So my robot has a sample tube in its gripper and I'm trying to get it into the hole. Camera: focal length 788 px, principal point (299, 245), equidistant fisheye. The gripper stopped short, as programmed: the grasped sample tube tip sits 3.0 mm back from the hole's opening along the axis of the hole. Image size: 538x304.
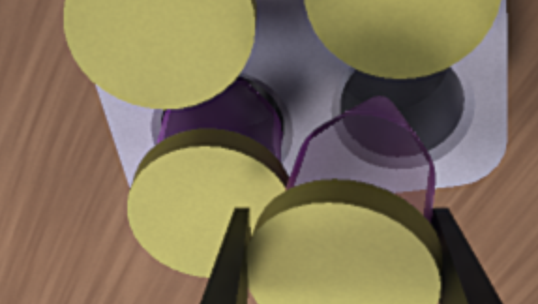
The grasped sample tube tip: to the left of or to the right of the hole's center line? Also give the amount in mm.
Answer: 5.0 mm left
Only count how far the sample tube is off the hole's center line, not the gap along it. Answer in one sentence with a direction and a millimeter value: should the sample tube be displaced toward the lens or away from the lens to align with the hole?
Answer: It should be displaced 3.0 mm away from the lens.
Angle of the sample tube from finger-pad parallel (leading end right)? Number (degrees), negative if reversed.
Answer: 11
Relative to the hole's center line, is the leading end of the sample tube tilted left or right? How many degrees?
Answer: 11° right
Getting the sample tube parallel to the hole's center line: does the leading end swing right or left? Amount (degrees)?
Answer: 11° left
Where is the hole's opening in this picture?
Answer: (403, 110)
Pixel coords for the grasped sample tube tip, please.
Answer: (380, 109)
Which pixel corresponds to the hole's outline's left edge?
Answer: (341, 121)
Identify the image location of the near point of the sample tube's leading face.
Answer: (377, 96)
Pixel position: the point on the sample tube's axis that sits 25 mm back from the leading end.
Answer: (364, 178)
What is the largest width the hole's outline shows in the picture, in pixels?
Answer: 126
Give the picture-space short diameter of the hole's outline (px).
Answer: 107
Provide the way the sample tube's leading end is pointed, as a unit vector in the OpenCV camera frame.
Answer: [0.20, -0.65, 0.73]
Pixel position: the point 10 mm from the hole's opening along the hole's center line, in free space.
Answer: (408, 134)
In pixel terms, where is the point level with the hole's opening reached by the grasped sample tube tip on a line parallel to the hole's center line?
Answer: (378, 102)
